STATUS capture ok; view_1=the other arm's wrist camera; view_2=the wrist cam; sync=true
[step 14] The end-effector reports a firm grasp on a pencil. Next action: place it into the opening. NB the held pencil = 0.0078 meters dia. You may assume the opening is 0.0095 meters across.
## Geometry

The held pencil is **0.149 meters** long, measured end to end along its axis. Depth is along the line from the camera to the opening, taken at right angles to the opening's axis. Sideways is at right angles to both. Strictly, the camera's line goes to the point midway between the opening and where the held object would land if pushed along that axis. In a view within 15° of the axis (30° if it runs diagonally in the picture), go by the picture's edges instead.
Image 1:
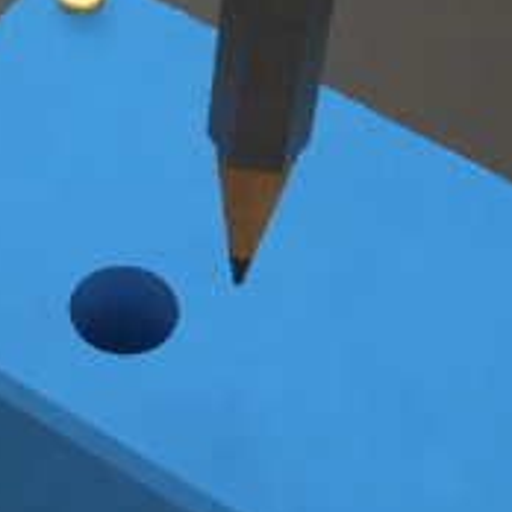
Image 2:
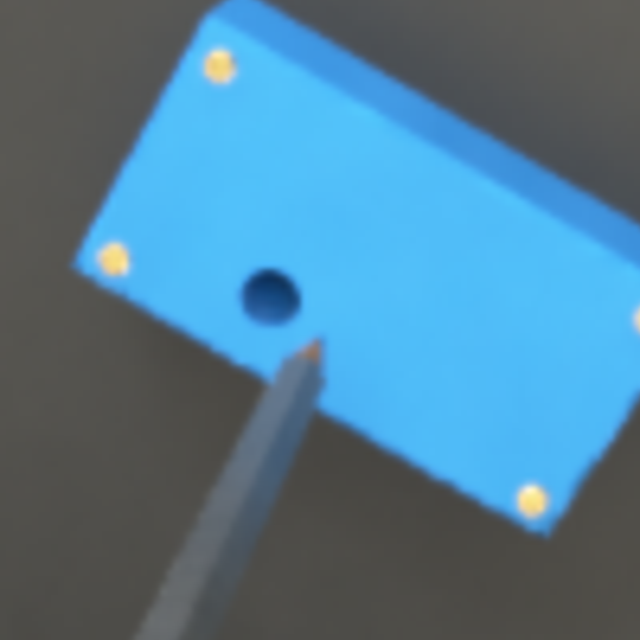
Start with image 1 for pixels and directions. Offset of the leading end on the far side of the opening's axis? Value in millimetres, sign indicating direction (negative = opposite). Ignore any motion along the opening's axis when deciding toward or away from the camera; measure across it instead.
-3

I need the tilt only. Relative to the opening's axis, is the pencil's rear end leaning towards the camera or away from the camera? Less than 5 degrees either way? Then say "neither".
neither
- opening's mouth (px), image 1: (124, 309)
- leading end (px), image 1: (237, 281)
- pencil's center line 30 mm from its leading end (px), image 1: (273, 28)
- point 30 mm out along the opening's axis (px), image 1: (143, 80)
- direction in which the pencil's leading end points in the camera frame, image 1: [-0.03, 0.64, 0.77]
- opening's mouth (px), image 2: (270, 298)
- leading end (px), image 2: (319, 338)
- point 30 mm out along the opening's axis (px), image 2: (232, 366)
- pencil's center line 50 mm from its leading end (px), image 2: (257, 466)
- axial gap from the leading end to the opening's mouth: 9 mm
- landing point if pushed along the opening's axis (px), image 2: (328, 318)
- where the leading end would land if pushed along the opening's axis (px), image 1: (228, 346)
